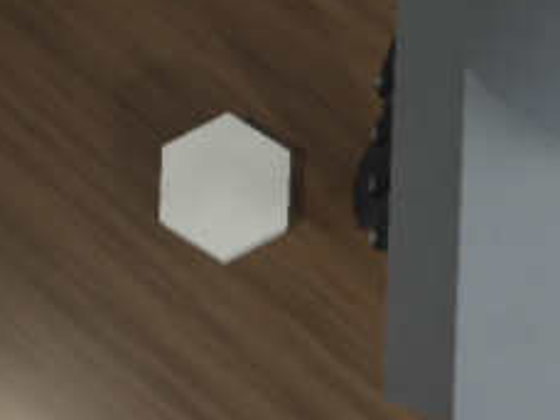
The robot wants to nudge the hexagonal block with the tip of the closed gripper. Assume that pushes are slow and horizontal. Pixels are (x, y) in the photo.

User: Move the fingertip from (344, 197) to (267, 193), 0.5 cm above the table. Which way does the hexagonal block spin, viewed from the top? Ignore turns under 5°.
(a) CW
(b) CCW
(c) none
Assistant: c
